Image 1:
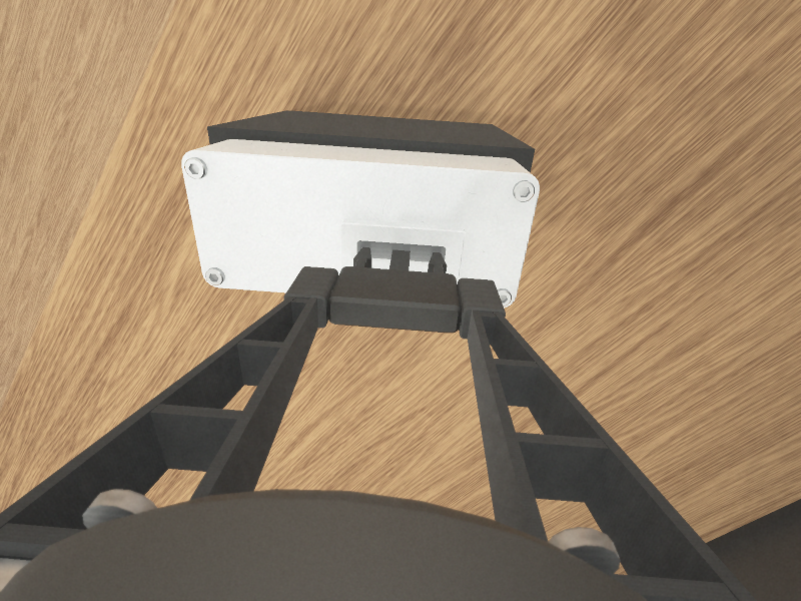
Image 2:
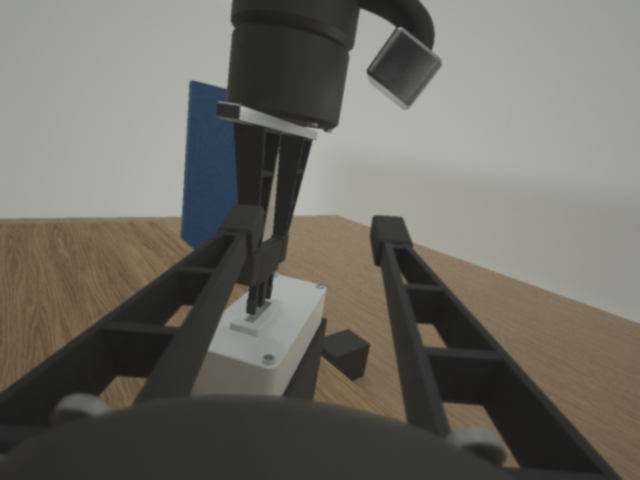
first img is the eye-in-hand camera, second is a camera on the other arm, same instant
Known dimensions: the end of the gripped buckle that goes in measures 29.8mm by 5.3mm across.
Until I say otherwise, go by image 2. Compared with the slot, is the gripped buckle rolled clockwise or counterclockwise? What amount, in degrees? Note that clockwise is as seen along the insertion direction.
0 degrees

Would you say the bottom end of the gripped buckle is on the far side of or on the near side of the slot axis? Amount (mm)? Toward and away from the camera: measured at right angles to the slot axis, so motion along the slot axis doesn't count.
0.1 mm to the near side
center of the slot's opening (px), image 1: (401, 251)
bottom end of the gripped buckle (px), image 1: (401, 257)
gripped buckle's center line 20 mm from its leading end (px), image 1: (397, 282)
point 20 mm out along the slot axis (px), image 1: (398, 276)
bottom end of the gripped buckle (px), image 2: (259, 305)
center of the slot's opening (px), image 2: (259, 310)
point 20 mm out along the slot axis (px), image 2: (262, 281)
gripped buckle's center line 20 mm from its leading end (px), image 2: (262, 275)
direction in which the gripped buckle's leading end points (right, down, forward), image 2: [-0.16, 0.96, 0.24]
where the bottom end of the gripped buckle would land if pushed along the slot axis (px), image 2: (258, 310)
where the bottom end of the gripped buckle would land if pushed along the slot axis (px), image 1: (401, 252)

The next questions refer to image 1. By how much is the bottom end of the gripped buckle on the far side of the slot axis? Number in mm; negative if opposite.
+0.4
